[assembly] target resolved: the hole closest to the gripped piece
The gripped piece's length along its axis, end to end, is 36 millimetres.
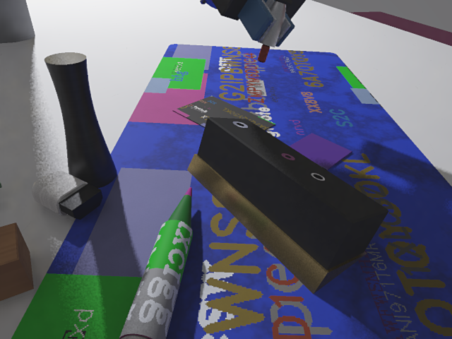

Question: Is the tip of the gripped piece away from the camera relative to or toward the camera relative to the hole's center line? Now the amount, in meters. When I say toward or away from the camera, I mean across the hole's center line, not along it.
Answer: Hard to tell from this view: probably between 0.0070 m toward and 0.0040 m away. A closer look or another angle would help.
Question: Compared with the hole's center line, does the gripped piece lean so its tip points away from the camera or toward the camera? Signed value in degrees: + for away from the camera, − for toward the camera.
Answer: 0
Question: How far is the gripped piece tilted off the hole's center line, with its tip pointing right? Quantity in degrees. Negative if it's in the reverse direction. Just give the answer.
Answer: 0
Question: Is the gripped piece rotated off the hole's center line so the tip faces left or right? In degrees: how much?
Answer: 0°
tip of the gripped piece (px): [260, 61]
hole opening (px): [240, 124]
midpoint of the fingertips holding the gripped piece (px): [274, 34]
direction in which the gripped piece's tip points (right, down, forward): [-0.29, 0.86, 0.42]
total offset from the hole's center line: 0.0001 m
